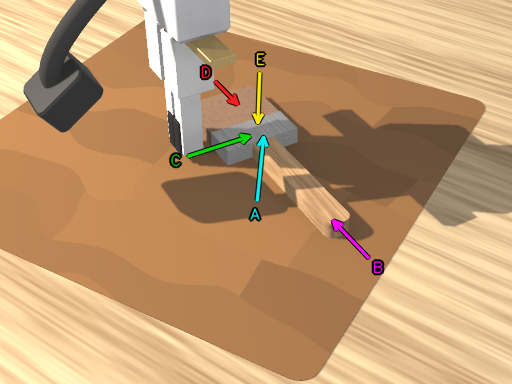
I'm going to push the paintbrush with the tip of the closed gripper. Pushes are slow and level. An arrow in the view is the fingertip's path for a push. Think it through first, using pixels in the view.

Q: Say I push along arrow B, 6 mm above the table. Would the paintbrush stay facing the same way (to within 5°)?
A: Center of mass: (259, 143)
Path: (368, 257) to (333, 221)
The line of the push goes through the center of mass.
That leaves almost no lever to turn it.
Answer: Yes.
